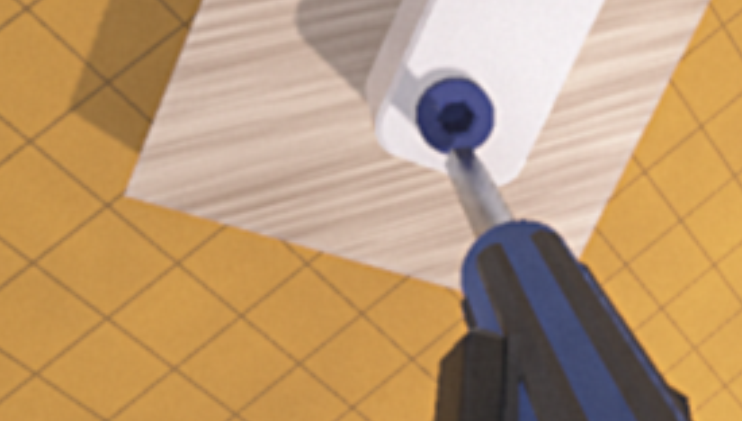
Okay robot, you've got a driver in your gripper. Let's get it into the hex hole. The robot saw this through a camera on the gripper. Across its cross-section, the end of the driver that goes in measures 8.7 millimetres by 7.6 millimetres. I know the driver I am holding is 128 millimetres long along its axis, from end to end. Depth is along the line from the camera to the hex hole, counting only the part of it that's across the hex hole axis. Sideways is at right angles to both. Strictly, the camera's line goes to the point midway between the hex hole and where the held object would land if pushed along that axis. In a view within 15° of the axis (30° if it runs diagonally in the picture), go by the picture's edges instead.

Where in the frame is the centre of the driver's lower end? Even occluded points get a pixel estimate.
(462, 161)

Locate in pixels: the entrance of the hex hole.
(457, 119)

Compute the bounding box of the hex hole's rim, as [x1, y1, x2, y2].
[438, 102, 475, 135]

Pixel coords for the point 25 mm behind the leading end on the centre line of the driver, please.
(480, 198)

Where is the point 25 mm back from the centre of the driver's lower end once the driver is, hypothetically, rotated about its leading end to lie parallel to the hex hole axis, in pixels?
(482, 202)

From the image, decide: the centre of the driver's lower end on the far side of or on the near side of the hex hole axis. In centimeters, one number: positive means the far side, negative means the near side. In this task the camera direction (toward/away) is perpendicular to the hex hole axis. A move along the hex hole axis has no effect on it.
+0.76

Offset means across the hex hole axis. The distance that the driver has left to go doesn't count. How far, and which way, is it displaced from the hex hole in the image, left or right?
3.6 mm left

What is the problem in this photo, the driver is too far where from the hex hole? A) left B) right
A

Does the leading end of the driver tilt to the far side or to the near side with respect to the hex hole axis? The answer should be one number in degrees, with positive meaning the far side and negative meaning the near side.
+2

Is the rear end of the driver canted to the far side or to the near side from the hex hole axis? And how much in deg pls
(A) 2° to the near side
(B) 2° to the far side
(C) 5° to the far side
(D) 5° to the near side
A
